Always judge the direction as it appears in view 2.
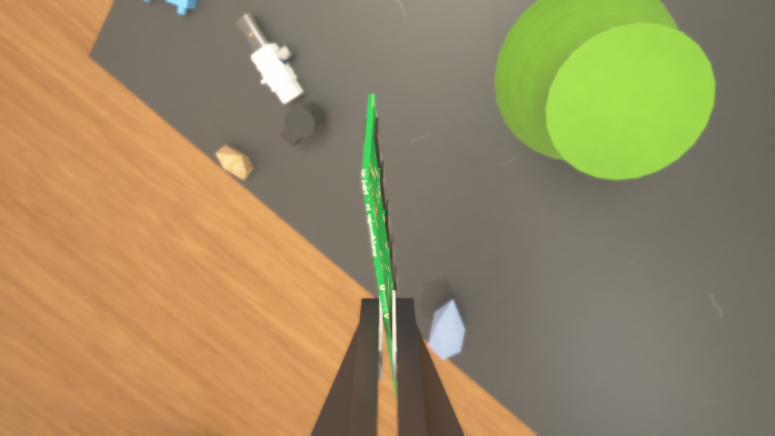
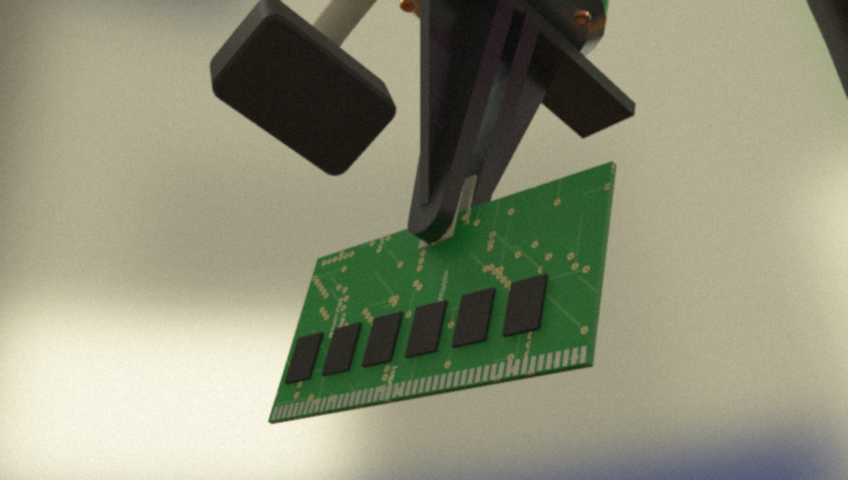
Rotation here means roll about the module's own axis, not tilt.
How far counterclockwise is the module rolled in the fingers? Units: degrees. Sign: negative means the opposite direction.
-5.8

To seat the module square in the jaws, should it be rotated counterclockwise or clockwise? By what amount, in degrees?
counterclockwise, 5.8°
